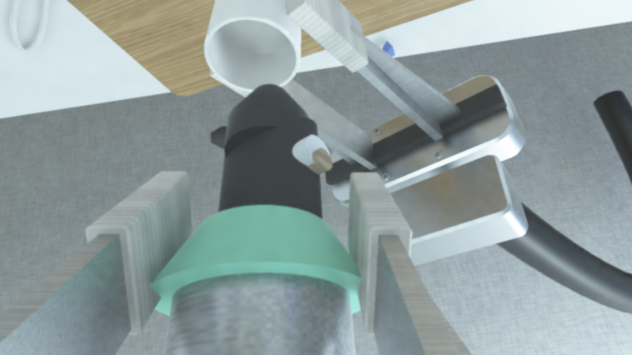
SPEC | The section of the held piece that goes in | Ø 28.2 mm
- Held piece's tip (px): (270, 96)
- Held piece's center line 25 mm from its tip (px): (268, 152)
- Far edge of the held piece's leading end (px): (268, 108)
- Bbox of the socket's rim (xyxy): [207, 19, 296, 90]
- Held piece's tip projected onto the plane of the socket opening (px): (272, 72)
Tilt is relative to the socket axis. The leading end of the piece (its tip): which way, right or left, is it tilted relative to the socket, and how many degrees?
Left, 2.3°
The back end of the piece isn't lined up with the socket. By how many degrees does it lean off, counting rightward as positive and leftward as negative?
+2.3°
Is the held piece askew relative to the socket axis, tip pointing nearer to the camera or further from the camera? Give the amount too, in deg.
Nearer, 1.3°
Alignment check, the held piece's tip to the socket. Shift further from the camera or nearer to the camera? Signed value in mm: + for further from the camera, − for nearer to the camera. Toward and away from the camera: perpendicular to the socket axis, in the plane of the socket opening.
-5.5
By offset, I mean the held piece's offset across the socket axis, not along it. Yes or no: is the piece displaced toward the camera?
No
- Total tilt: 2.7°
